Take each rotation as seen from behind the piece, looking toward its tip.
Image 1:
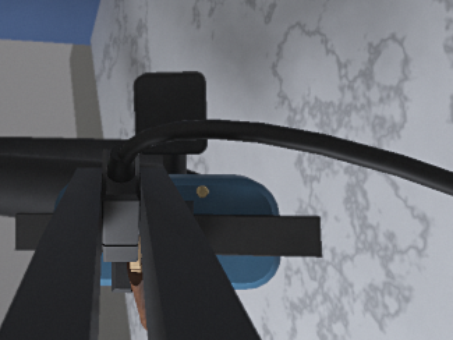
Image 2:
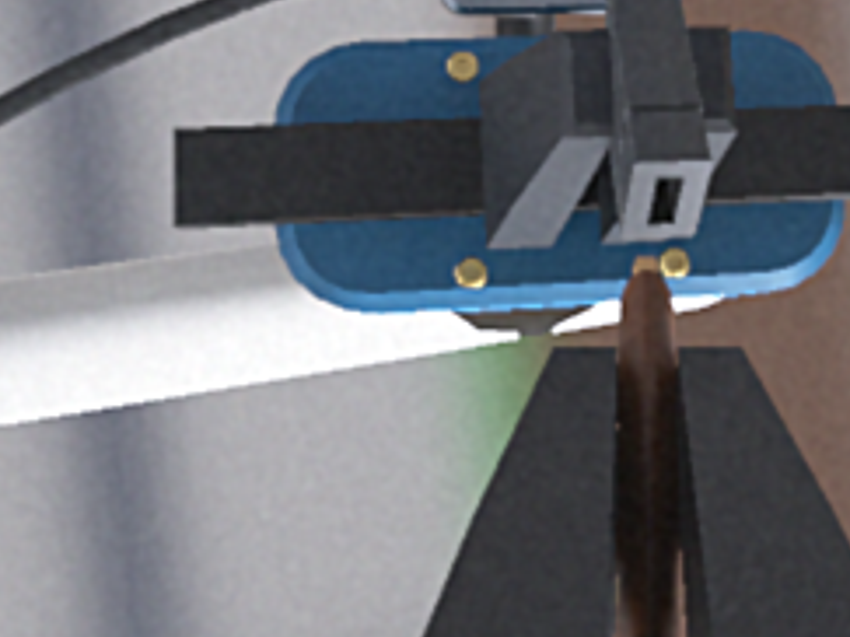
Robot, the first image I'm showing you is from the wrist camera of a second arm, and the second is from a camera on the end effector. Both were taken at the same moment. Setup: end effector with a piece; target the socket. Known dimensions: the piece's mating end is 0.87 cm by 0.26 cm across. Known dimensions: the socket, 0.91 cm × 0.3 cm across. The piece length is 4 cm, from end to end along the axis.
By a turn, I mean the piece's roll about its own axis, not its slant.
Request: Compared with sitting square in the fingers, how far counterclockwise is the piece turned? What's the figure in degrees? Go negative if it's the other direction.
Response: 0
